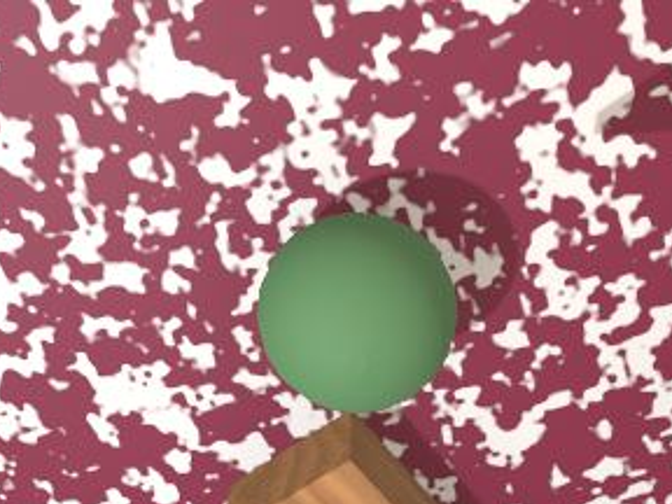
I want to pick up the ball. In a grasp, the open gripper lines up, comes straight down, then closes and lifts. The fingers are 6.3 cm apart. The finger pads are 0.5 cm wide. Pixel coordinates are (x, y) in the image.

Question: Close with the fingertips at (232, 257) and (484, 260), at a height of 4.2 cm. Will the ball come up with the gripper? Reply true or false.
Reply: false
